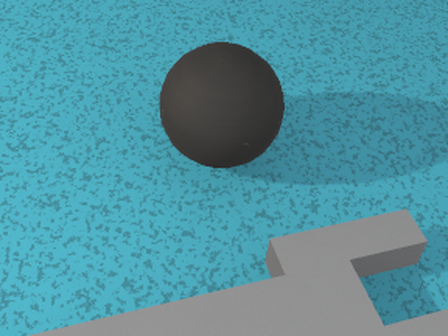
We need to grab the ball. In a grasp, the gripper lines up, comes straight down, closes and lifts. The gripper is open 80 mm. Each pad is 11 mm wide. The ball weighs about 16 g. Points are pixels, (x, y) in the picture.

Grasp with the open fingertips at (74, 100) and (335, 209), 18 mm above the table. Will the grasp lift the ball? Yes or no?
No
